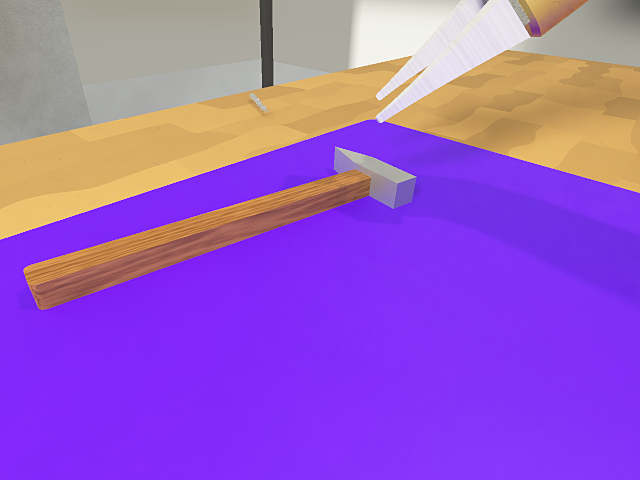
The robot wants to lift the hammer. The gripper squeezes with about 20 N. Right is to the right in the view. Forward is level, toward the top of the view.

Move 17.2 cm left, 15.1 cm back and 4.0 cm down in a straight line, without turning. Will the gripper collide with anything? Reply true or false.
false
